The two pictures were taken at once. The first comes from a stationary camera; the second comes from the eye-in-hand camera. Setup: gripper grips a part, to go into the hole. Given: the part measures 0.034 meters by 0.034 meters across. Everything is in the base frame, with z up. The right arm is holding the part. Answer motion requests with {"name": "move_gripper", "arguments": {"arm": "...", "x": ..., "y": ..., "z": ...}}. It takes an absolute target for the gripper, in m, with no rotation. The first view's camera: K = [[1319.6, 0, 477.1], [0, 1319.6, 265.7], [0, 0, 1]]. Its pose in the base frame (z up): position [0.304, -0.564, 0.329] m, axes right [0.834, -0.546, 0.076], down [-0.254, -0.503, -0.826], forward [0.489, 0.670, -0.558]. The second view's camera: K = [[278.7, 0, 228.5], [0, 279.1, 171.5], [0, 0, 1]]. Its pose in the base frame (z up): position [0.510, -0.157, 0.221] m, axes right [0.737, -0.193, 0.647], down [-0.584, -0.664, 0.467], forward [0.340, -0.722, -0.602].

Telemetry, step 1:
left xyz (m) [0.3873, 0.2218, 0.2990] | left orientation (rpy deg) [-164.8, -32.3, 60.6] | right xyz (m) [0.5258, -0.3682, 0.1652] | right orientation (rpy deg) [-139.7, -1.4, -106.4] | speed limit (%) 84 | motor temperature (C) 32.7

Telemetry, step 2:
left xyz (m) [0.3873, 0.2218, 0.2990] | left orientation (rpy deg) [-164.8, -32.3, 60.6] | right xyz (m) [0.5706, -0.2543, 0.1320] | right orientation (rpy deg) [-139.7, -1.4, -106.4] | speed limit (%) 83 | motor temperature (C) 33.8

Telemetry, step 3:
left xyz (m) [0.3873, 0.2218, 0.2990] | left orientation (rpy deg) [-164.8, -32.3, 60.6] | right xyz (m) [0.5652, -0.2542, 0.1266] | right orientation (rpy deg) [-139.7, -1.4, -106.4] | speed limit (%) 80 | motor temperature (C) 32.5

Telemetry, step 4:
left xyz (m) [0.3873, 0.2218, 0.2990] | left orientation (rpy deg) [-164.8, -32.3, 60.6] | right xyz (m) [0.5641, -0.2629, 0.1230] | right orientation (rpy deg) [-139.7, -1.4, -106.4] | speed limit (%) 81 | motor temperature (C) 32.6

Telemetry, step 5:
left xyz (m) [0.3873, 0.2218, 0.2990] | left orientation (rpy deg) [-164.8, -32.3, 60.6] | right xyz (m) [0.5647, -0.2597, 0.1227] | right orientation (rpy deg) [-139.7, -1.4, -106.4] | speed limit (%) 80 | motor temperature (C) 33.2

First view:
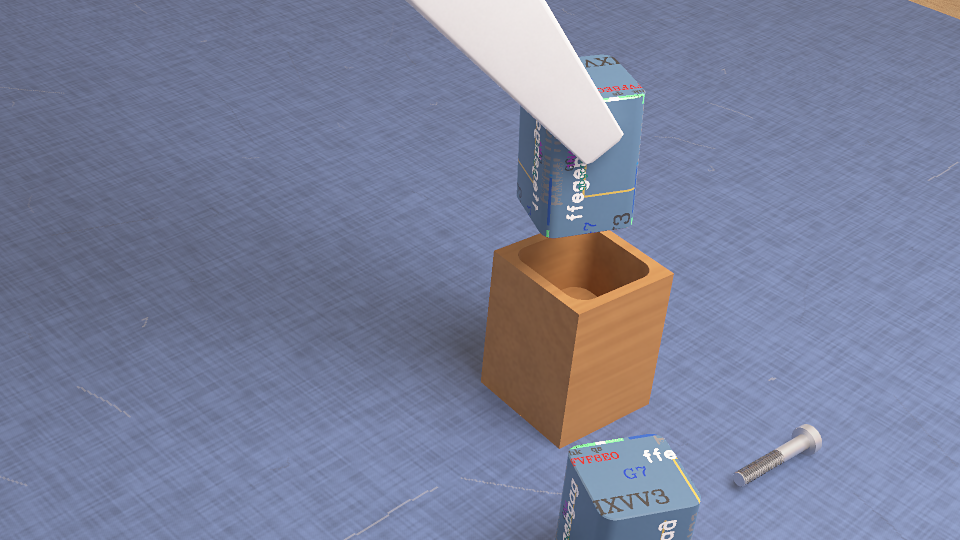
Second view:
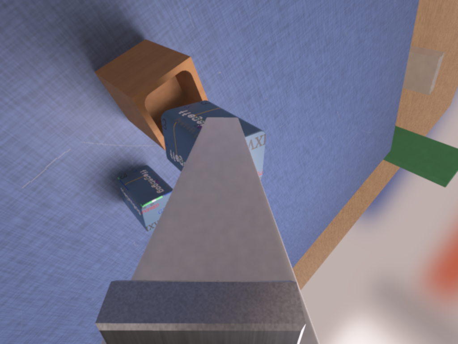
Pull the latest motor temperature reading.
33.2 C
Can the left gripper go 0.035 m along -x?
{"name": "move_gripper", "arguments": {"arm": "left", "x": 0.3523, "y": 0.2218, "z": 0.2990}}
